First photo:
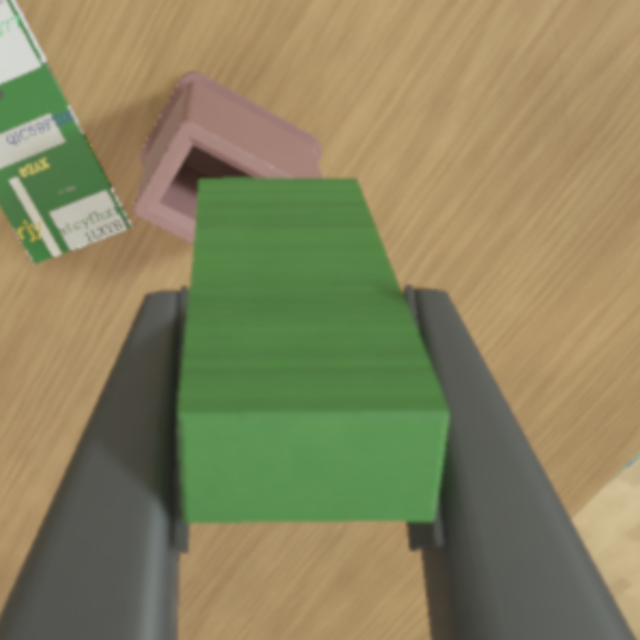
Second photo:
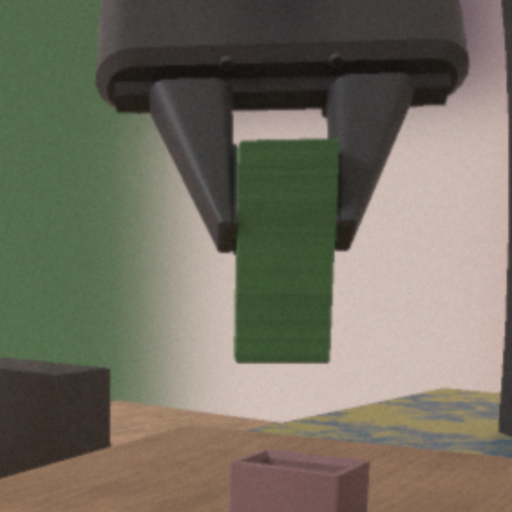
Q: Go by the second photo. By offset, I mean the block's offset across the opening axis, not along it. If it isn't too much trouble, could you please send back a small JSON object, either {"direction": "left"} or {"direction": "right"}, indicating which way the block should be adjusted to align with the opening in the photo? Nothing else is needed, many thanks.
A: {"direction": "right"}
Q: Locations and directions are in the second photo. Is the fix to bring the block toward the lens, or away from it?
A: Away from the lens, 14.7 mm.
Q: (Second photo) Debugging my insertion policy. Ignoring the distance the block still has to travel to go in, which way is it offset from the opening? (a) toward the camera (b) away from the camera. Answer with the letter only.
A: a
